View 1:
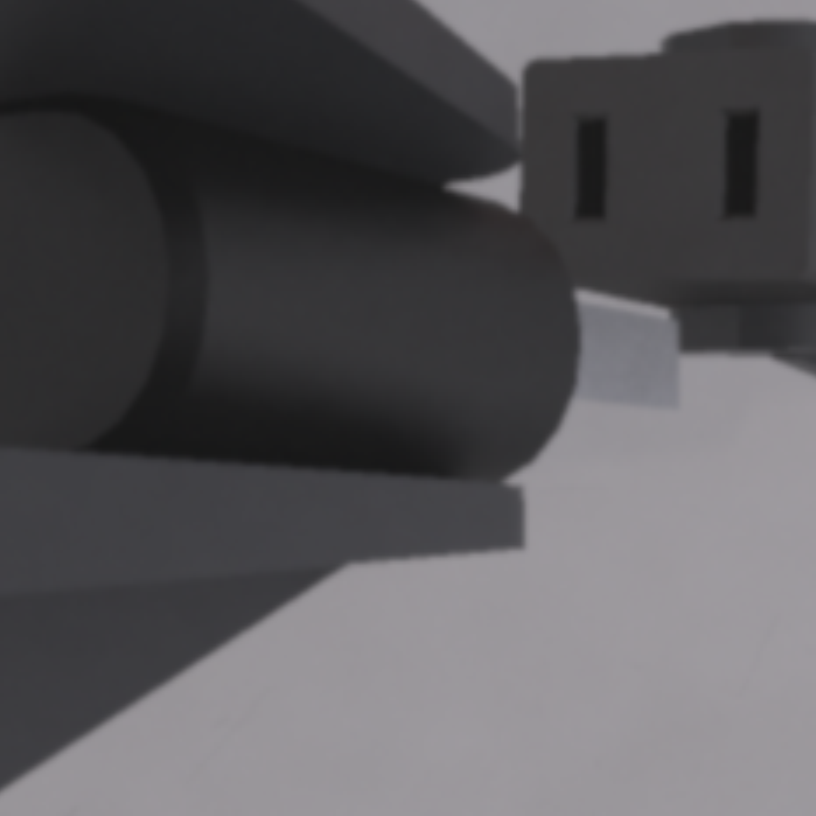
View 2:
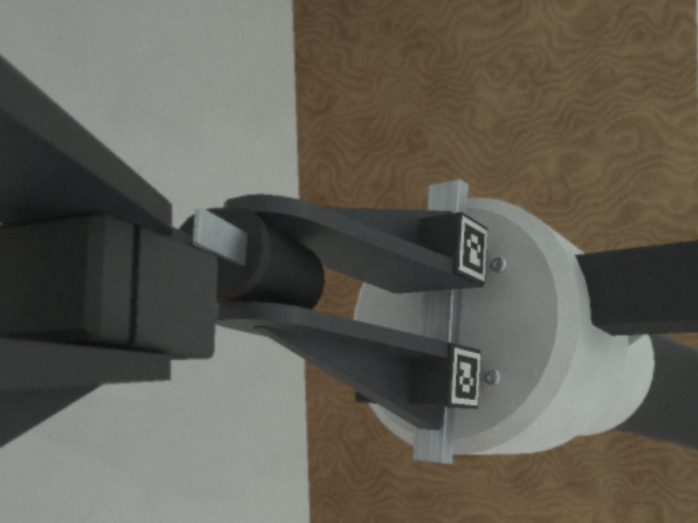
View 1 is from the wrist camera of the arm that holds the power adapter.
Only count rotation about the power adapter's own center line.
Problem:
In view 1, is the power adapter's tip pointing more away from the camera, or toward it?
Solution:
away
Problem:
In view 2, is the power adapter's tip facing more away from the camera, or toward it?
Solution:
toward
